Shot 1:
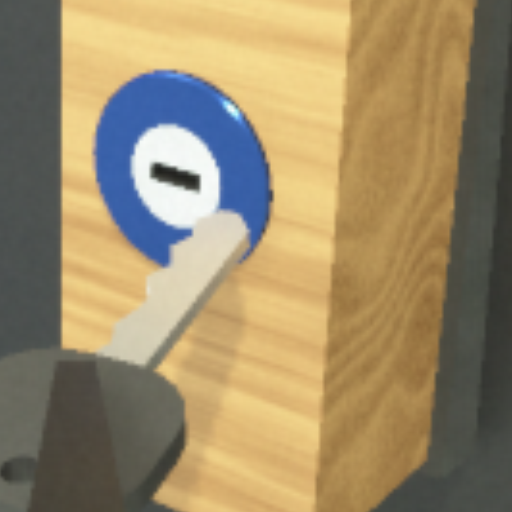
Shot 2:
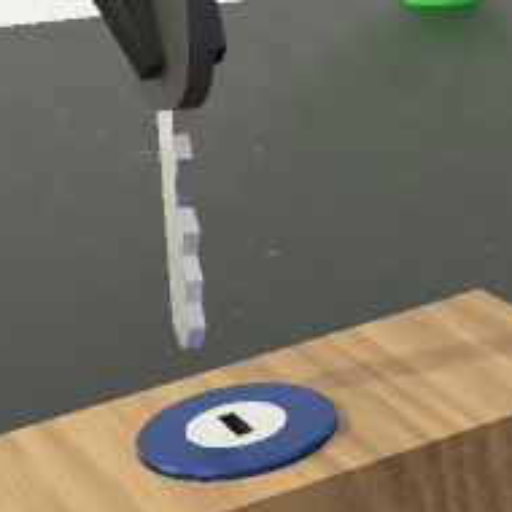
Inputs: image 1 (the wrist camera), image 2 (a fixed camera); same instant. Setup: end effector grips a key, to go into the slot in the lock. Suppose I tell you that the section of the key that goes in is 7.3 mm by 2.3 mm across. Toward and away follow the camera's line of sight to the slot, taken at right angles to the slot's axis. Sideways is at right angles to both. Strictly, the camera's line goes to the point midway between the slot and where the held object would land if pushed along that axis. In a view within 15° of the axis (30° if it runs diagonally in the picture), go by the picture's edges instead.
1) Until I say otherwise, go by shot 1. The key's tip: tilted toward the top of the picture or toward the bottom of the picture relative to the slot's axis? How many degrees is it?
Up, 13°
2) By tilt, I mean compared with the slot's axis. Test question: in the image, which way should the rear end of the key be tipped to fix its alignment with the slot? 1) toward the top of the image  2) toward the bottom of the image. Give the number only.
1
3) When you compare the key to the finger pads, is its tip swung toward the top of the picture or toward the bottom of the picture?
Up
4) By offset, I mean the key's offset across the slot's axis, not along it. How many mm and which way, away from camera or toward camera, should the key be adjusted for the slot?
10 mm away from the camera.
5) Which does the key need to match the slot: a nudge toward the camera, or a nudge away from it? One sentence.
It needs a nudge away from the camera.
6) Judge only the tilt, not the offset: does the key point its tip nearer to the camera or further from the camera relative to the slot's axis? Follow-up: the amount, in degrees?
Further, 1°
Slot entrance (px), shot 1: (175, 176)
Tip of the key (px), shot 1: (230, 219)
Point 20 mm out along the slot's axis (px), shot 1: (78, 229)
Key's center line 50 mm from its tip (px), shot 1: (20, 484)
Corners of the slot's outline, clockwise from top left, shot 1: (151, 160), (201, 174), (200, 193), (151, 179)
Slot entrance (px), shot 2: (235, 424)
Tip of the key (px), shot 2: (191, 346)
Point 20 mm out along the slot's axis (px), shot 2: (209, 278)
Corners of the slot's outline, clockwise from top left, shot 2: (216, 417), (233, 412), (256, 431), (238, 437)
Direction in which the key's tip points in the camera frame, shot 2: [0.03, 0.95, 0.29]
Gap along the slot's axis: 7 mm
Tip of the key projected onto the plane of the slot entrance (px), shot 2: (200, 393)
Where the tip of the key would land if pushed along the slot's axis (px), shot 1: (262, 201)
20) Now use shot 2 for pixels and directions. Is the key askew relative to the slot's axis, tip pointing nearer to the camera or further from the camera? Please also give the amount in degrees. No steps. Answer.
Nearer, 12°
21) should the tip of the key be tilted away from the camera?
yes
